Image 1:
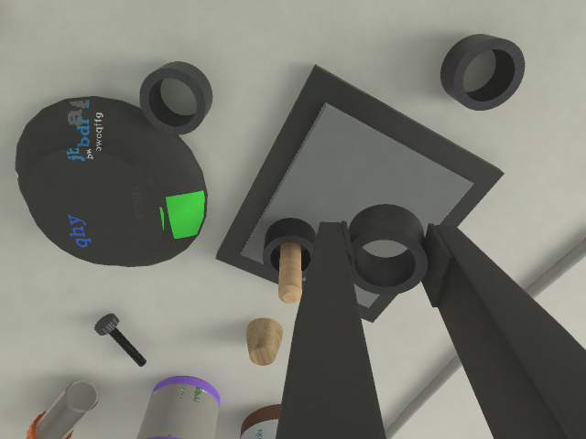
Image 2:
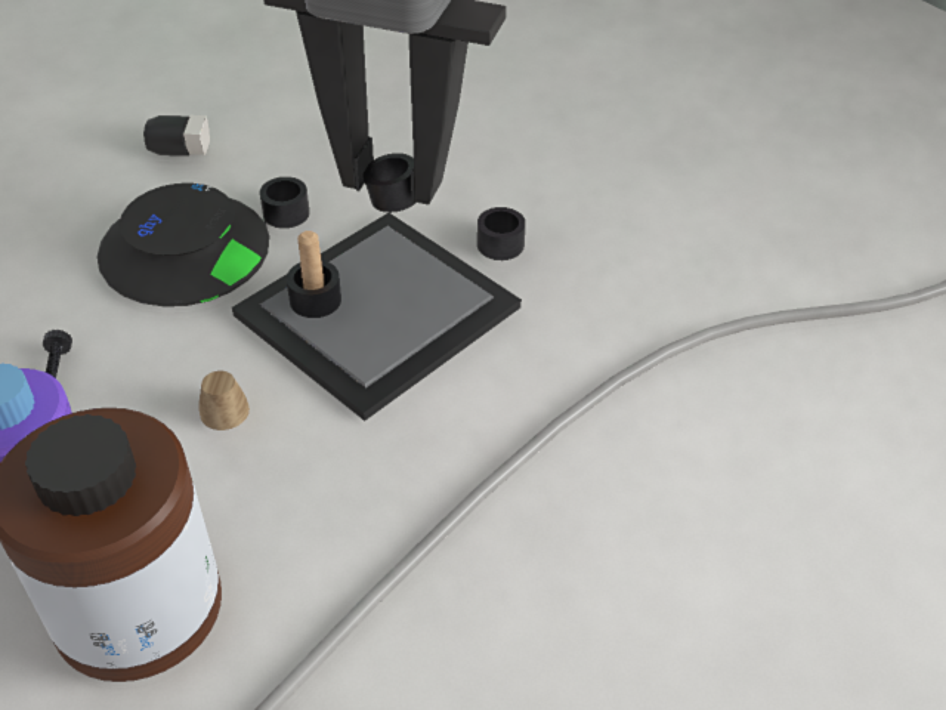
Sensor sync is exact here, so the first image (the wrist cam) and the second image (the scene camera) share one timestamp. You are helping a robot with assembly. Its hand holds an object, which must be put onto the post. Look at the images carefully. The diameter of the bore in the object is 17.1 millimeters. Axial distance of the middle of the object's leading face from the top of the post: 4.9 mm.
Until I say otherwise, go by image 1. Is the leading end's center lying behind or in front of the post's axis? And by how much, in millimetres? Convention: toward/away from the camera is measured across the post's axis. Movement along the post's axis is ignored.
25 mm in front
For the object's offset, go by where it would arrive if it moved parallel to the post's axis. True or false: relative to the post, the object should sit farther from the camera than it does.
True
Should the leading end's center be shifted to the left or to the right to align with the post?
Left
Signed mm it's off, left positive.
-35 mm
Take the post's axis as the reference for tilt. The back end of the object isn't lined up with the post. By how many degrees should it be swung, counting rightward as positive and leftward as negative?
+12°
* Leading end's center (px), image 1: (385, 235)
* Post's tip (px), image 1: (289, 297)
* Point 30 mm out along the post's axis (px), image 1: (289, 364)
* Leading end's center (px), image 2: (397, 196)
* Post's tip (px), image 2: (307, 234)
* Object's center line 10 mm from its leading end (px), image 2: (391, 177)
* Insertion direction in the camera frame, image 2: [-0.01, 0.69, 0.72]
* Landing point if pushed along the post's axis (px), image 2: (397, 205)
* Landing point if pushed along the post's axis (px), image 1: (382, 227)
